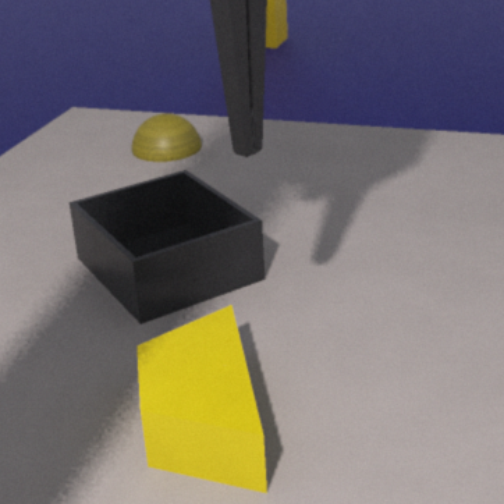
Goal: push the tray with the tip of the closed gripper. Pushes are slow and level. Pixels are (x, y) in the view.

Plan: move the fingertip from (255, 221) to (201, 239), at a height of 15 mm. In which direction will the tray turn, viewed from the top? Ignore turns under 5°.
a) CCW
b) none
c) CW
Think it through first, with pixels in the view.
In the view, it goes mostly left.
The center of mass is at (166, 247).
The push's line passes through the center of mass.
Pushing left, through the center of mass, slides it with almost no turn.
Answer: b
